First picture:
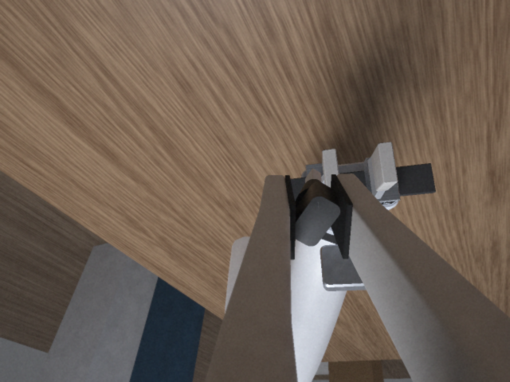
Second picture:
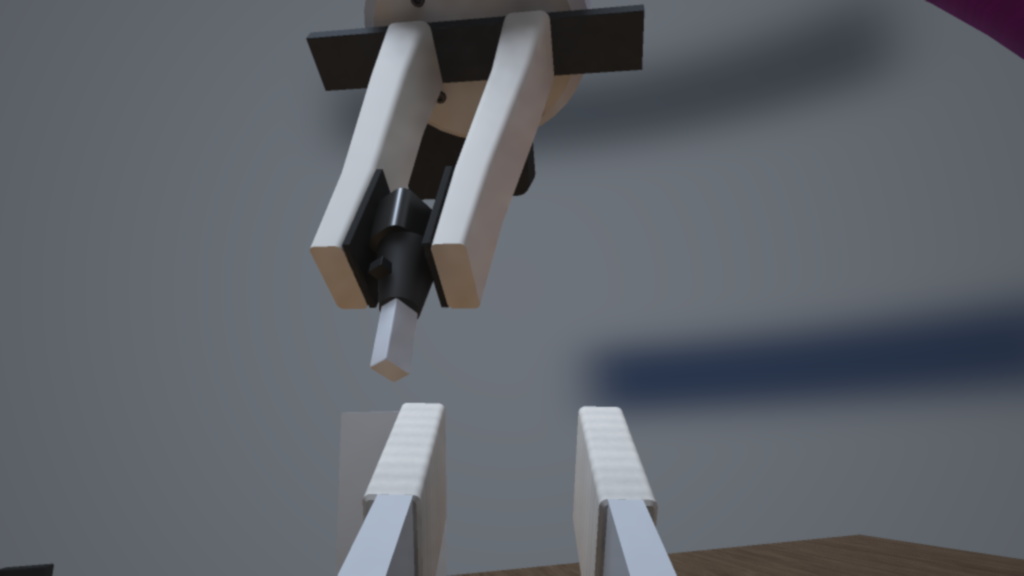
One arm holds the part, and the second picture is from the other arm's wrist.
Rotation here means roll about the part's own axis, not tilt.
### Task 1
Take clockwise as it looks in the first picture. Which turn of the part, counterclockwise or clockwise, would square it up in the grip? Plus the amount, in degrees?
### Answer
Counterclockwise, 30.5 degrees
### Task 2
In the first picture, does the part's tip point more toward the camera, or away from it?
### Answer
Away
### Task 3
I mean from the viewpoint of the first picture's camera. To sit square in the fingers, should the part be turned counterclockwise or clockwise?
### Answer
Counterclockwise
